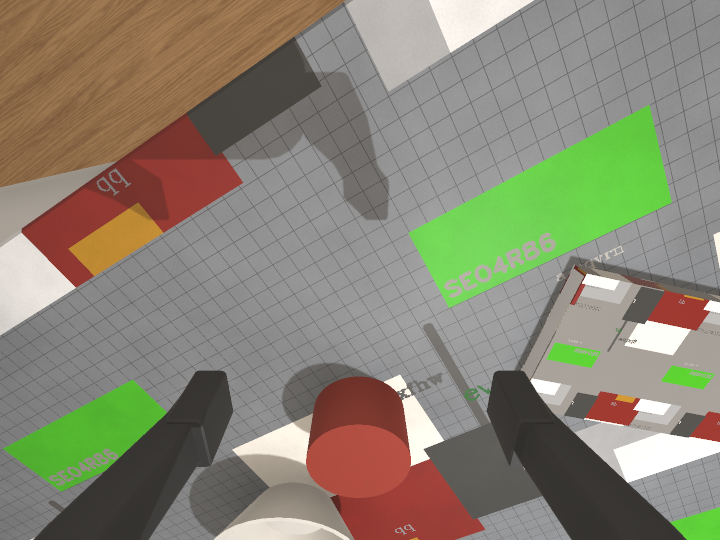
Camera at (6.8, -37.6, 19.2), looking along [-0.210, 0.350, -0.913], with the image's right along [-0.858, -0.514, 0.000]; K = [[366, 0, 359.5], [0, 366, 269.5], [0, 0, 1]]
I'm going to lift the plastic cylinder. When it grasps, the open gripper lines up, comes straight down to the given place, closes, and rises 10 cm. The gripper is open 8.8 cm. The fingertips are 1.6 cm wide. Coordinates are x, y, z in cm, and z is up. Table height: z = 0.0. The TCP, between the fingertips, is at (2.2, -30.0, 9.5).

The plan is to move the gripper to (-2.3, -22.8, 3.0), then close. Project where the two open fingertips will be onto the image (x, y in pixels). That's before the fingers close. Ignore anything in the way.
(290, 424) and (437, 424)

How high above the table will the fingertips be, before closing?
3.0 cm

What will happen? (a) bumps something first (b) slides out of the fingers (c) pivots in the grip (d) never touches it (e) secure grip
e
